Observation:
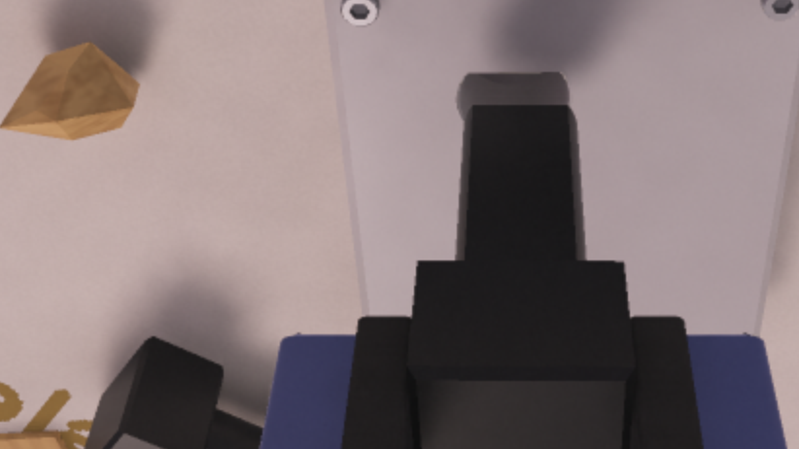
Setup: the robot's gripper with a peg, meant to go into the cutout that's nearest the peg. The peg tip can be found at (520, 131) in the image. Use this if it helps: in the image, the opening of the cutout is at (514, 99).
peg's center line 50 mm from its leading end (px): (520, 406)
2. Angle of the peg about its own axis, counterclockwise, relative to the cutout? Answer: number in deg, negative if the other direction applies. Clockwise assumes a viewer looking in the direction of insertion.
0
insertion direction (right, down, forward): [0.02, -0.60, 0.80]
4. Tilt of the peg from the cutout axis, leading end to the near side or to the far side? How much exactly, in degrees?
far side, 3 degrees
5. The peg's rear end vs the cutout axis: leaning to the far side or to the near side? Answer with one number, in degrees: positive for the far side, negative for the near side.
-3
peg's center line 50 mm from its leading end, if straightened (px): (526, 420)
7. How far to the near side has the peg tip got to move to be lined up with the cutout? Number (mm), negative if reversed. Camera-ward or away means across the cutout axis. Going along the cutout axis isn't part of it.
-1.8
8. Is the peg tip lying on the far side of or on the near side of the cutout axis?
near side
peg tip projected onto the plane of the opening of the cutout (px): (519, 90)
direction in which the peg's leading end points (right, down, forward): [0.03, -0.56, 0.83]
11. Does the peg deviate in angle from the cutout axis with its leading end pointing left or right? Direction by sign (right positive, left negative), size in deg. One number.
1
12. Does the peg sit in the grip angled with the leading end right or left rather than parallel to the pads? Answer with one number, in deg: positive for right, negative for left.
0
